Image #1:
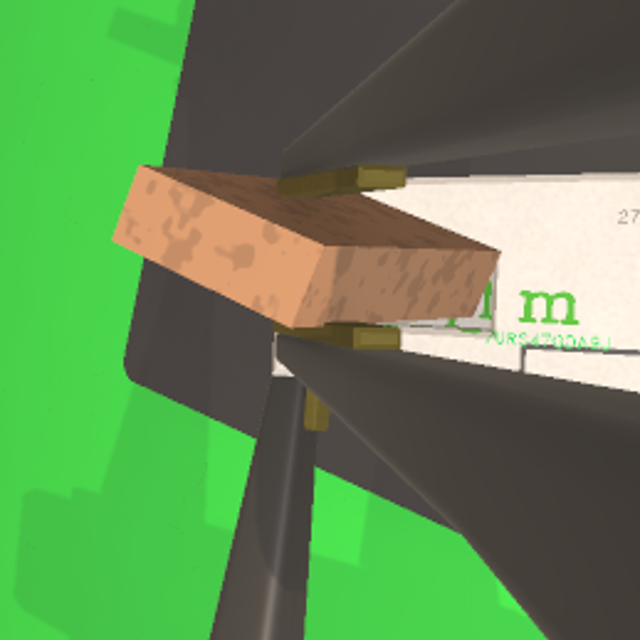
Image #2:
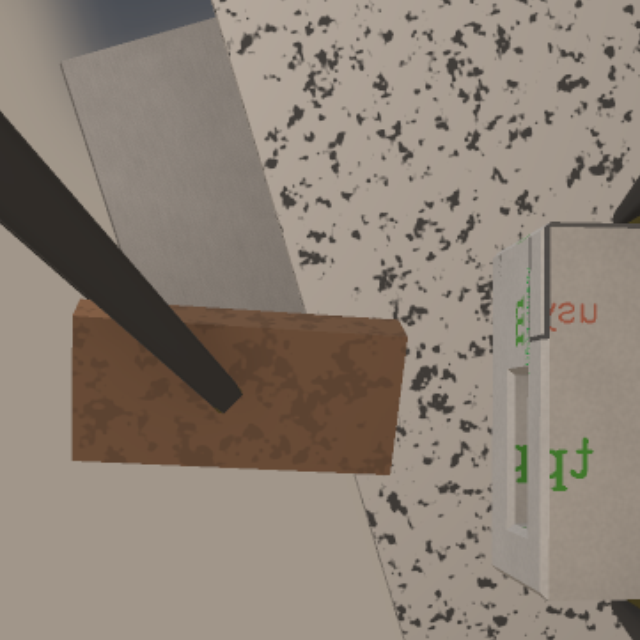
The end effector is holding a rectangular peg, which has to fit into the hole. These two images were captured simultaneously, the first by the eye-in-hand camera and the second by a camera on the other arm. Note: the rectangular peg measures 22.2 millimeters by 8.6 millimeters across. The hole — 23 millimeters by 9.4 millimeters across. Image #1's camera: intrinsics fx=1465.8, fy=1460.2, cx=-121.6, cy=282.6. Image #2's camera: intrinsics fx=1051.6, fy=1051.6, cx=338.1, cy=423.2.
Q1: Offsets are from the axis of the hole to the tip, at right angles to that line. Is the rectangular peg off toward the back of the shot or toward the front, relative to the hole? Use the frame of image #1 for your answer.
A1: Toward the front
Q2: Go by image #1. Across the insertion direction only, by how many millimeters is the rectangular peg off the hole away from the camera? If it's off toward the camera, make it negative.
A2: -7.7 mm
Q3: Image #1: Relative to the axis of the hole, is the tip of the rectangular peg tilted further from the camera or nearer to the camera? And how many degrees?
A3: 3 deg further
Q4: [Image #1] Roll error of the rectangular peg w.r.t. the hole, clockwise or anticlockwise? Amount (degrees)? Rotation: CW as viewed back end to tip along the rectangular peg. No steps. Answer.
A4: 22 deg clockwise
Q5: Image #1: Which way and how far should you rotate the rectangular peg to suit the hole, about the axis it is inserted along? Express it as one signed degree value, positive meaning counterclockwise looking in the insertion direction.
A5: +22°
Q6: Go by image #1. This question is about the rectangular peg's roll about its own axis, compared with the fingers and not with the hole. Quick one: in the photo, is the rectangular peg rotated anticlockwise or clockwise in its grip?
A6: It's rotated clockwise in its grip.
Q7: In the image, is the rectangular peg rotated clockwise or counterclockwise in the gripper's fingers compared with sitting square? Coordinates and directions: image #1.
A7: clockwise
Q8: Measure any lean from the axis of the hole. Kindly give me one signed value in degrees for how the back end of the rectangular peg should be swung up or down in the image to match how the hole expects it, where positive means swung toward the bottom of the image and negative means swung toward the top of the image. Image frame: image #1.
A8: -2°
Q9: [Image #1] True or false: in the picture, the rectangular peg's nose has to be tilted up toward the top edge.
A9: False
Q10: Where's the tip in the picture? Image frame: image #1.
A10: (403, 249)
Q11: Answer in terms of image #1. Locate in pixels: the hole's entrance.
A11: (404, 292)
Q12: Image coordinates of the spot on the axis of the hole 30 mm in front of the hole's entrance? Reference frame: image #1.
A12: (294, 286)
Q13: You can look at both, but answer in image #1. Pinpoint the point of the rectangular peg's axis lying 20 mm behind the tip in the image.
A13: (333, 246)
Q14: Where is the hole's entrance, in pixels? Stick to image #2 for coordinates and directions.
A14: (516, 450)
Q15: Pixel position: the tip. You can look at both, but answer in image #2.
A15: (394, 397)
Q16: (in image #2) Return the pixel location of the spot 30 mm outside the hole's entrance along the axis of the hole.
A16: (317, 451)
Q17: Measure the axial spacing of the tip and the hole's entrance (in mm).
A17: 17.7
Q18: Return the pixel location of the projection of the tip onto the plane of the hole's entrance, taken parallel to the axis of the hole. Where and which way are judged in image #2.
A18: (507, 397)
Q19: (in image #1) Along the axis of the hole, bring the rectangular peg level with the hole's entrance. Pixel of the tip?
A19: (464, 254)
